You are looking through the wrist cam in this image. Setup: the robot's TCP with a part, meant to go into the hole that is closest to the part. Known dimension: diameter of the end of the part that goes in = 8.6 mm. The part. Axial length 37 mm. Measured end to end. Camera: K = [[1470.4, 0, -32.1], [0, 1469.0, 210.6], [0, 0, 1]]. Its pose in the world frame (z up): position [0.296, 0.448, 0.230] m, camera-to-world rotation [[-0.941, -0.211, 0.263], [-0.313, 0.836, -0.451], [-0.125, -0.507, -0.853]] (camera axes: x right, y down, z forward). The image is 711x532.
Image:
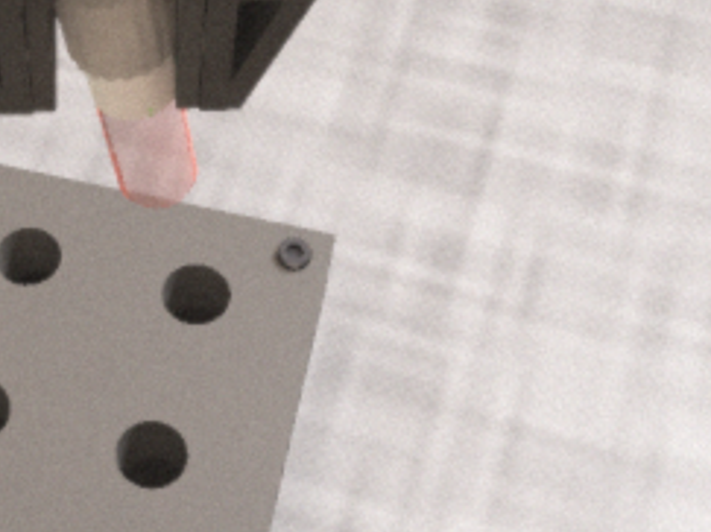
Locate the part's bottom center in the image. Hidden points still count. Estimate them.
(158, 177)
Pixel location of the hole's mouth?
(151, 454)
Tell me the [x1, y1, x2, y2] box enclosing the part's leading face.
[122, 147, 193, 208]
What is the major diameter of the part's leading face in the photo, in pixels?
72 px
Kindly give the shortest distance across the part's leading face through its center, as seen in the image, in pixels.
60 px
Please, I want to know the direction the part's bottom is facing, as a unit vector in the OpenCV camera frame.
[0.24, 0.50, 0.83]
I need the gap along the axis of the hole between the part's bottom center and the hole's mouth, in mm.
73.6 mm
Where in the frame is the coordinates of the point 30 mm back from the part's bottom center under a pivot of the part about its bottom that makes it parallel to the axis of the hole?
(153, 2)
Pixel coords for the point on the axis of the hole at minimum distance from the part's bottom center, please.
(138, 203)
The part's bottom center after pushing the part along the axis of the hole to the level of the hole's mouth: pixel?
(165, 434)
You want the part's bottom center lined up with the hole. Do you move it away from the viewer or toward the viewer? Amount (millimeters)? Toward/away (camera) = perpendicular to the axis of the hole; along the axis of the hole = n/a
toward, 3.2 mm
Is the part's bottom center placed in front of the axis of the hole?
no
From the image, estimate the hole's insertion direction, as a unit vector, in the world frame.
[0.00, 0.00, -1.00]
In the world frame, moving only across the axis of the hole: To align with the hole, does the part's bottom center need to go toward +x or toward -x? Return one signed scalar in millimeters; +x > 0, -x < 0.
1.2
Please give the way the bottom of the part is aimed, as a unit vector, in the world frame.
[-0.11, -0.03, -0.99]
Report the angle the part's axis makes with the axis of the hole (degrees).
6.4°
